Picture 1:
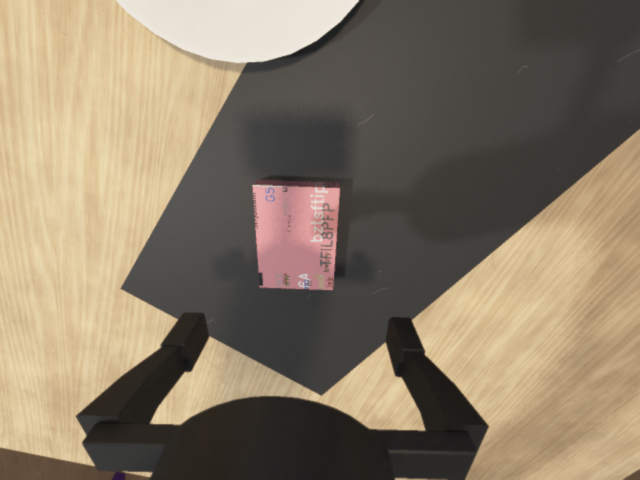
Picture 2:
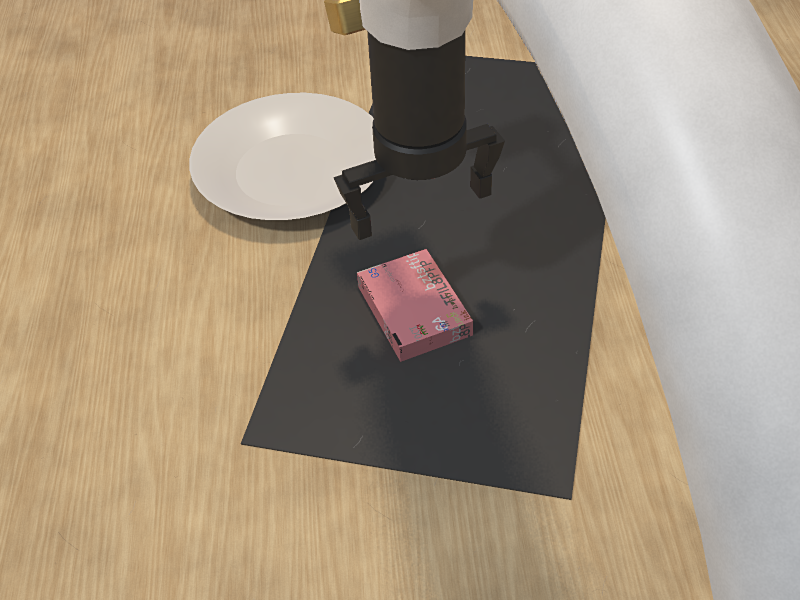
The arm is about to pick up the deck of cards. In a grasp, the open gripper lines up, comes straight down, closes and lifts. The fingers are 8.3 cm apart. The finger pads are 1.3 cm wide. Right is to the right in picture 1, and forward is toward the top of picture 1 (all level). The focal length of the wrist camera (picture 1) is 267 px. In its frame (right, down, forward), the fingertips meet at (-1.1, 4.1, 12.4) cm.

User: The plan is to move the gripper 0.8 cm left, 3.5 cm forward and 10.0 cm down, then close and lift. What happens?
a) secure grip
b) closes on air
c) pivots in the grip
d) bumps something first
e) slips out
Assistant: a

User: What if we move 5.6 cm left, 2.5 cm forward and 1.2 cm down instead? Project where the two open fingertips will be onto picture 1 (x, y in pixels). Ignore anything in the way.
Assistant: (89, 264) and (267, 268)

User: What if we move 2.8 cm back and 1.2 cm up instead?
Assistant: (208, 389) and (386, 393)

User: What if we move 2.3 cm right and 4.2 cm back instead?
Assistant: (264, 388) and (421, 392)

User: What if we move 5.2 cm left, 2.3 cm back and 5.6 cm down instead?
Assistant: (170, 293) and (290, 296)

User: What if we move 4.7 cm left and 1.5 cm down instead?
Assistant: (129, 303) and (289, 307)

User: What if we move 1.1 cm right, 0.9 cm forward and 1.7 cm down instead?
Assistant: (238, 289) and (403, 293)
